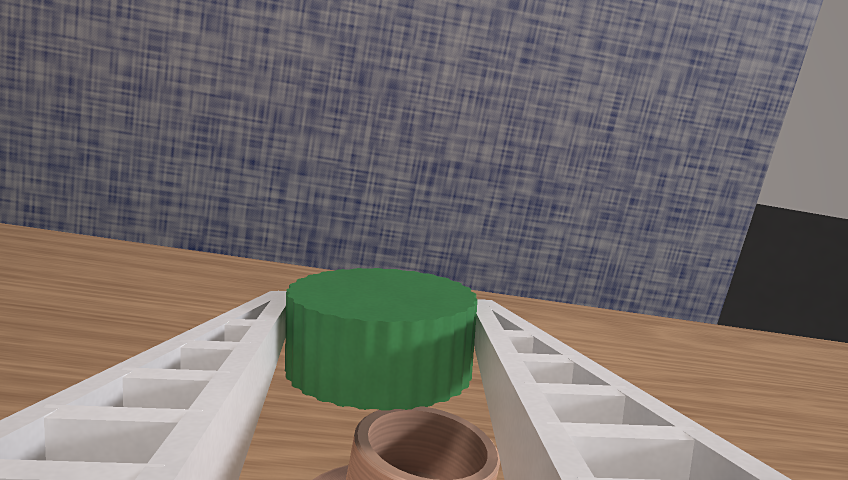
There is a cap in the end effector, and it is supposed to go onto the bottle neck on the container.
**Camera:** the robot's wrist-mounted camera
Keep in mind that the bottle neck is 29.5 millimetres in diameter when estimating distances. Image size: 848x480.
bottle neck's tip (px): (428, 442)
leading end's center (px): (379, 370)
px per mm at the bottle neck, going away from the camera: 2.7
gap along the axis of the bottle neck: 13.7 mm
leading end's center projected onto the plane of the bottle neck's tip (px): (367, 432)
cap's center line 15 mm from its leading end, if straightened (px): (392, 299)

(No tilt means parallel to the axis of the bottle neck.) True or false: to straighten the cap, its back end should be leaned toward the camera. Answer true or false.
true

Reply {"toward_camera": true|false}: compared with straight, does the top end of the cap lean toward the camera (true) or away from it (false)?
{"toward_camera": false}

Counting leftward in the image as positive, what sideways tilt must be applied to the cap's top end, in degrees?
-8°

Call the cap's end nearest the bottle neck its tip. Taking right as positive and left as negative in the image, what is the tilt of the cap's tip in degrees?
8°
